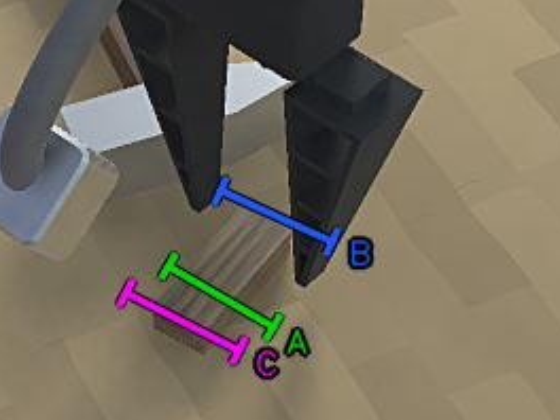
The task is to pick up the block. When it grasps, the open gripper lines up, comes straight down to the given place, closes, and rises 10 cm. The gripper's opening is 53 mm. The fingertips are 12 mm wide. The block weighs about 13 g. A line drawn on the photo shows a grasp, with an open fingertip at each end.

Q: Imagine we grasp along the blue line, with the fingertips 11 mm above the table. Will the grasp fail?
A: Yes
